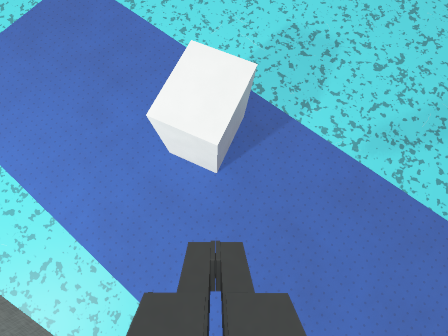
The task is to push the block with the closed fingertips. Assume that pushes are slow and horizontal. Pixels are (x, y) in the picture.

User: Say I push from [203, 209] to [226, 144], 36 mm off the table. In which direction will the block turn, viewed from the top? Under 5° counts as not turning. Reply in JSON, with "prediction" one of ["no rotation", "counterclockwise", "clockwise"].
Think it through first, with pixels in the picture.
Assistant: In the picture, it goes mostly up.
The center of mass is at [205, 116].
The push's line passes right of the center of mass.
Pushing up, right of the center of mass, turns it counterclockwise.
Answer: {"prediction": "counterclockwise"}
